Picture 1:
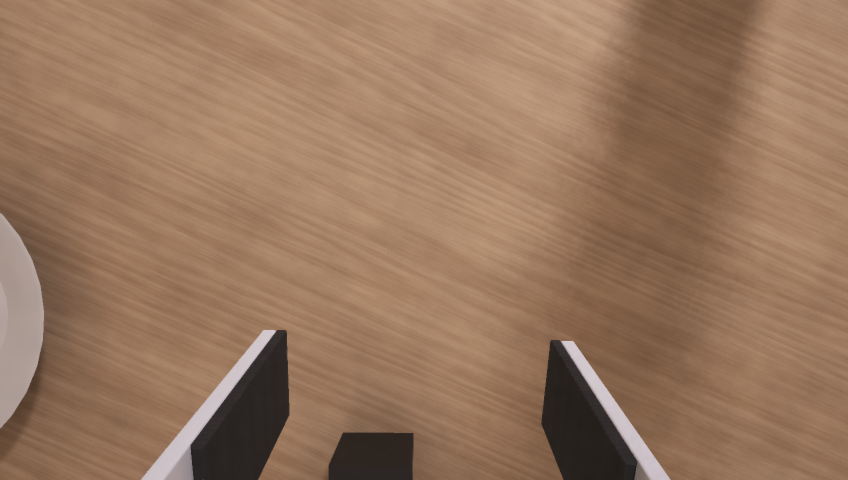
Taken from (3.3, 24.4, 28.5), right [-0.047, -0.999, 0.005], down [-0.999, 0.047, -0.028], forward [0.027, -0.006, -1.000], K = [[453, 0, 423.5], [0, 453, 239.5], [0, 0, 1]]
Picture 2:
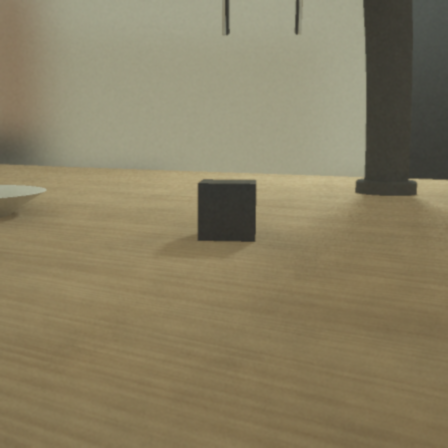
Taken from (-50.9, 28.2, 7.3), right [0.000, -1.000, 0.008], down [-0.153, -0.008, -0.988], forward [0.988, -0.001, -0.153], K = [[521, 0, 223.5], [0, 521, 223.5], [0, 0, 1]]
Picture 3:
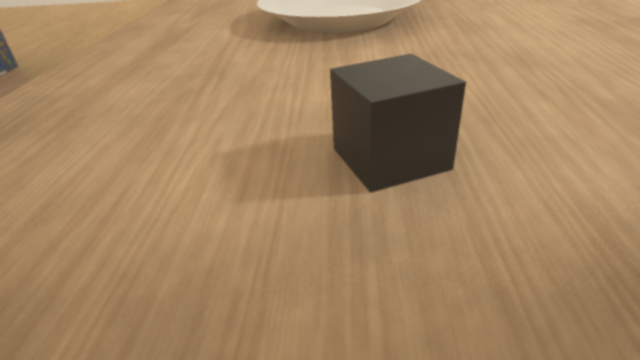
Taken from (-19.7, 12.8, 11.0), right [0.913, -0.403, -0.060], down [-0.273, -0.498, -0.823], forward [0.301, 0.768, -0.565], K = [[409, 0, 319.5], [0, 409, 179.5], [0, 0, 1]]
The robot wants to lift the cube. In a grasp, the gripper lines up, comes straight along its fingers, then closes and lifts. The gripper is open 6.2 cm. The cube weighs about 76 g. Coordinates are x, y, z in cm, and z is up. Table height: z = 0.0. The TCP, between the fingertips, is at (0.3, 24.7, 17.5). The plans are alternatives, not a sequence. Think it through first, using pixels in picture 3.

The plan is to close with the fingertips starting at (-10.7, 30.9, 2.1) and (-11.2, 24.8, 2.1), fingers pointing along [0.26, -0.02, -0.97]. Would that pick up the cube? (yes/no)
Open fingertips: (347, 102) and (404, 157)
Their height above the table: 2.1 cm
Way in: clear.
The fingers overlap it by 2.6 cm from their tips.
Width at the pads: 4.4 cm
Once gripped, the pads press on it head-on.
Weight: about 76 g
Center of mass: (391, 119)
The pads can hold that.
Answer: yes

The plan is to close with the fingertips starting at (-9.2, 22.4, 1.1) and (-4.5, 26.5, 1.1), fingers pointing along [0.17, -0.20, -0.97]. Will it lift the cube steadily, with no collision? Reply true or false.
Open fingertips: (479, 191) and (496, 123)
Their height above the table: 1.1 cm
Way in: clear.
The fingers overlap it by 3.7 cm from their tips.
They meet a corner or a slope.
That's too steep for friction to hold.
Answer: false

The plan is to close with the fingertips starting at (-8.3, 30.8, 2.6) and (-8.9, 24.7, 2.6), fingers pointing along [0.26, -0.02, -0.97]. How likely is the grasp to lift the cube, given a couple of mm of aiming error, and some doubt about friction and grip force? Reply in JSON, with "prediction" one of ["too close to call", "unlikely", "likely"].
Open fingertips: (387, 84) and (454, 134)
Their height above the table: 2.6 cm
Way in: clear.
The fingers overlap it by 2.2 cm from their tips.
Width at the pads: 4.4 cm
Once gripped, the pads press on it head-on.
Weight: about 76 g
Center of mass: (391, 119)
The pads can hold that.
Answer: {"prediction": "likely"}

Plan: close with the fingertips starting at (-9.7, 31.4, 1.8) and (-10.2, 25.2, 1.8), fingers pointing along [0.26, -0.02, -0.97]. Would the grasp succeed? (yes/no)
Open fingertips: (360, 100) and (418, 152)
Their height above the table: 1.8 cm
Way in: clear.
The fingers overlap it by 3.0 cm from their tips.
Width at the pads: 4.3 cm
Once gripped, the pads press on it head-on.
Weight: about 76 g
Center of mass: (391, 119)
The pads can hold that.
Answer: yes

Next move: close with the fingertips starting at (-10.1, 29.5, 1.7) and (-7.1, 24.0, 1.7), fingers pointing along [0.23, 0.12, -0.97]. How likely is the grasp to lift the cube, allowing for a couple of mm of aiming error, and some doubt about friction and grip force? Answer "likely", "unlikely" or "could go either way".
Open fingertips: (371, 116) and (494, 149)
Their height above the table: 1.7 cm
Way in: a finger hits the cube at (347, 77).
Answer: unlikely
